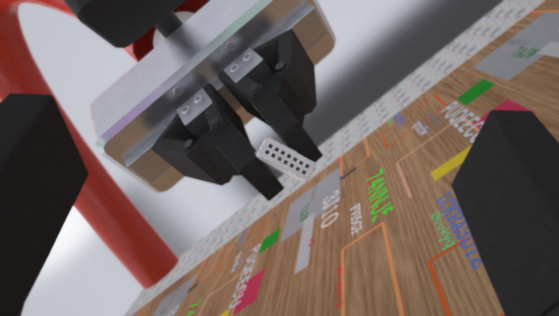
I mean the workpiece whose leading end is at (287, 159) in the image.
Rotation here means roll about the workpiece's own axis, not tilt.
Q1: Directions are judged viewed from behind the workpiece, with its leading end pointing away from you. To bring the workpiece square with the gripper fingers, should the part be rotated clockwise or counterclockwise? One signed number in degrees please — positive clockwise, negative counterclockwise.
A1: -21
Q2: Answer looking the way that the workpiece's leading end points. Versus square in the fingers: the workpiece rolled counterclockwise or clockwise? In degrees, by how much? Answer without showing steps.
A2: 21° clockwise
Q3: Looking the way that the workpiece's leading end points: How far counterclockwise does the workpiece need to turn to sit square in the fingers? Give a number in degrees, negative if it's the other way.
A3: 21
